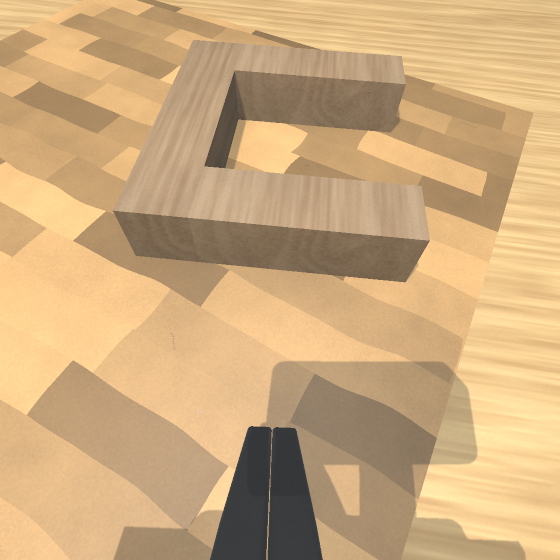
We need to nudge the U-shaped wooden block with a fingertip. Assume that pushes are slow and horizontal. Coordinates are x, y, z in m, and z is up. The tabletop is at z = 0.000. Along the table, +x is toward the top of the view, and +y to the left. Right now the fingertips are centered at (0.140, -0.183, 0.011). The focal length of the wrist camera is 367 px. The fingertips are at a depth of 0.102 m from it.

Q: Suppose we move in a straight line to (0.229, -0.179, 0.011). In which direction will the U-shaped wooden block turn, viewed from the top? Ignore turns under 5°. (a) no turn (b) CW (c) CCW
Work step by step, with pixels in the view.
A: The push goes from (271, 438) to (264, 204).
In the view, it goes mostly up.
The center of mass is at (263, 142).
The push's line passes through the center of mass.
Pushing up, through the center of mass, slides it with almost no turn.
Answer: a

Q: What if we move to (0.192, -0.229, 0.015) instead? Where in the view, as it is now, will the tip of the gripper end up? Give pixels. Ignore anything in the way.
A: (407, 278)

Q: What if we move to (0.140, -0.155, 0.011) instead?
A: (171, 437)
